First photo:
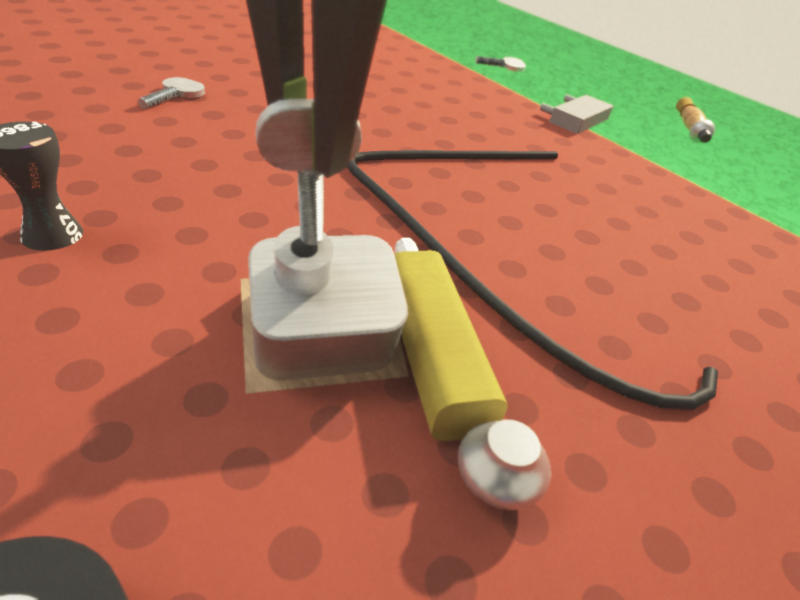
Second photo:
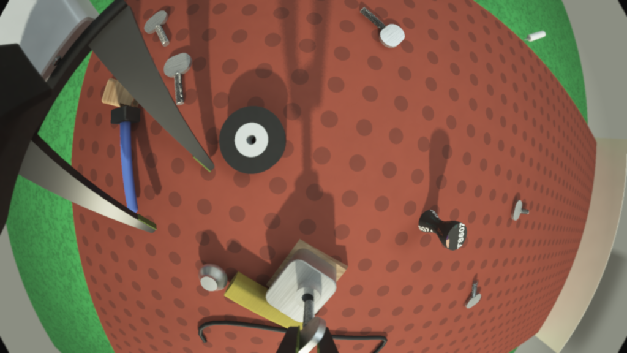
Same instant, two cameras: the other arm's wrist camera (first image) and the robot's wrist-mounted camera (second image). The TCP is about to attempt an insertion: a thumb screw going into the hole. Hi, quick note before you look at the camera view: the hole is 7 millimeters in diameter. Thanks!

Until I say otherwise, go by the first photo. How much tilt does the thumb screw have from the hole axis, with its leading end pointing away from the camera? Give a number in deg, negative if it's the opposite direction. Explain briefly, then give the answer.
If it were straight, the thumb screw would be seen about 42° from end-on
It's seen about 46° from end-on
Its tail end leans 46 - 42 = 4° away from the camera, so its leading end points towards the camera
=> -4

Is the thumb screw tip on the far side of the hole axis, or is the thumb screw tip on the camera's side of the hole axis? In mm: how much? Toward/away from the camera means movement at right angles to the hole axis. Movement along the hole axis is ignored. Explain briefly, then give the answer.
The first photo: leading end at (311, 237), hole at (304, 247)
The second photo: leading end at (309, 303), hole at (307, 298)
Let g be the gap along the axis, d the offset away from the first photo's camera, and s the offset to the right in the first photo
s ≈ 1.7 mm
In the first photo it looks 2.8 mm out along the axis: 0.65 g + 0.76 d - 0.01 s = 2.8
In the second photo it looks 1.6 mm across the axis (right is positive): 0.85 d - 0.52 s = 1.6
Solving: g = 0.9 mm, d = 2.9 mm
=> Far side, 2.9 mm

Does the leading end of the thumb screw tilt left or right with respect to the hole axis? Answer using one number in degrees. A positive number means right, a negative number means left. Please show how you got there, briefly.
Leading end at (311, 237)
30 mm back along its center line: (309, 136)
If it were straight, that would be at (319, 143)
The difference has a component of 10.0 px left
At about 4.77 px/mm, that's 10.0 / 4.77 = 2.1 mm
Its tail end leans asin(2.1 / 30) = 4° that way, so its leading end points right
=> +4
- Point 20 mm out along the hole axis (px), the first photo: (307, 189)
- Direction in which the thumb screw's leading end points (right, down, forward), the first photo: [-0.12, 0.65, 0.75]
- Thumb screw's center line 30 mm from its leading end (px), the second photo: (308, 336)
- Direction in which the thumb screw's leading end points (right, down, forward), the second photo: [0.00, 0.01, 1.00]
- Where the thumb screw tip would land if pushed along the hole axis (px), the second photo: (309, 303)
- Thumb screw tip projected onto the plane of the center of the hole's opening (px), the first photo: (311, 239)

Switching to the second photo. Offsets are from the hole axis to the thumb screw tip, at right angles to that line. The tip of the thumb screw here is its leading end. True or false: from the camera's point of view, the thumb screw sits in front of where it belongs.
False

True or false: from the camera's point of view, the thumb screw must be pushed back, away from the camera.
False

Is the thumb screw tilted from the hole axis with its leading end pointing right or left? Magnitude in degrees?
Left, 6°

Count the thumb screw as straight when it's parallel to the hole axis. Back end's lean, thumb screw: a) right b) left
a
